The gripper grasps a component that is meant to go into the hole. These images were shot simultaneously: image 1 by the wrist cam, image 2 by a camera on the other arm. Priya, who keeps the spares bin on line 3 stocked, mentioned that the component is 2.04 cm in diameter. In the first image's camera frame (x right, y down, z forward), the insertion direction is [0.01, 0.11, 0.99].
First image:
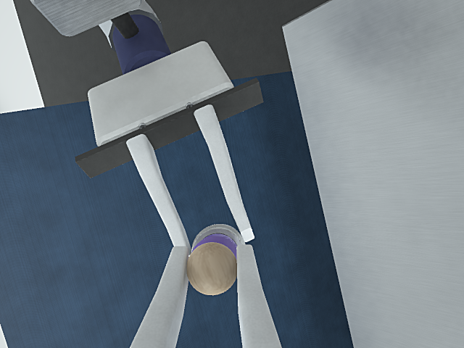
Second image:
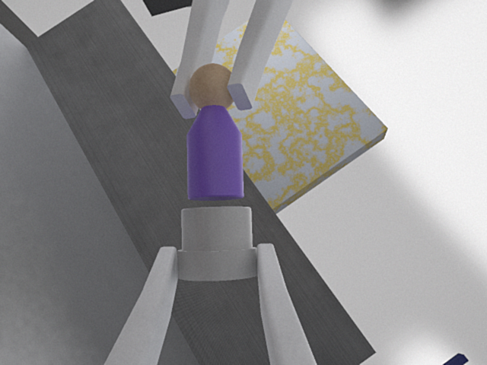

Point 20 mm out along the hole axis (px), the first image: (215, 260)
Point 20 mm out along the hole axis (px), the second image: (215, 154)
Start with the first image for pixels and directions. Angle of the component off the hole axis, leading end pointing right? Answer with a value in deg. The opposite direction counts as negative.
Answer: 0
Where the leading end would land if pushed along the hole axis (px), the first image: (217, 255)
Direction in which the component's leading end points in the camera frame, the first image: [0.01, 0.11, 0.99]
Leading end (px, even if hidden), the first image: (217, 255)
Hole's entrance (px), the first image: (217, 255)
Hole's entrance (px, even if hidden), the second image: (216, 208)
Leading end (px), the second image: (215, 198)
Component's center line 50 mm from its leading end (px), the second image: (212, 67)
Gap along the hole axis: 4 mm
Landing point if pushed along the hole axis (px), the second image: (216, 208)
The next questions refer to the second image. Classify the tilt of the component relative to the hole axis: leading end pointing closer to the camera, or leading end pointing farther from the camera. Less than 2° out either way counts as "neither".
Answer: neither
